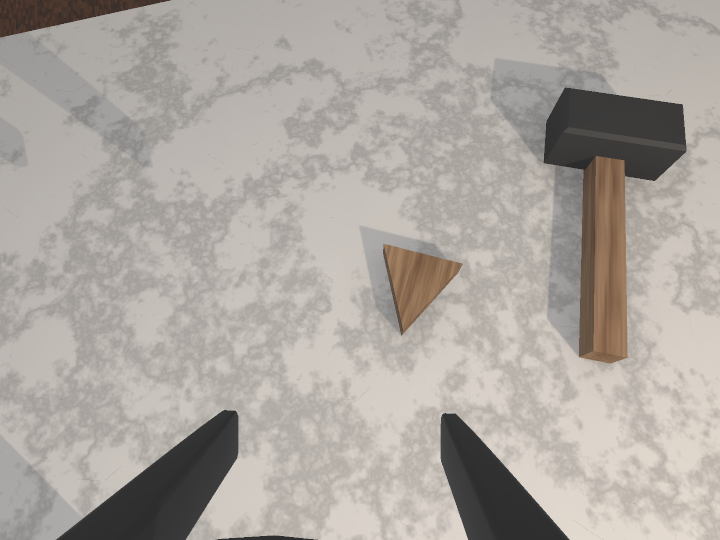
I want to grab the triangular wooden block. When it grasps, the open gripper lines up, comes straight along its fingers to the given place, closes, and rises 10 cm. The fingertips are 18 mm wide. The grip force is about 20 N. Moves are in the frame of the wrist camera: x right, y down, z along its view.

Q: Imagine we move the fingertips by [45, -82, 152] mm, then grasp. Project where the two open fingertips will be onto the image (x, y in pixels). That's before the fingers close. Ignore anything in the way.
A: [362, 236] and [464, 237]

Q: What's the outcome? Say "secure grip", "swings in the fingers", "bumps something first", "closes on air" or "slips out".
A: closes on air
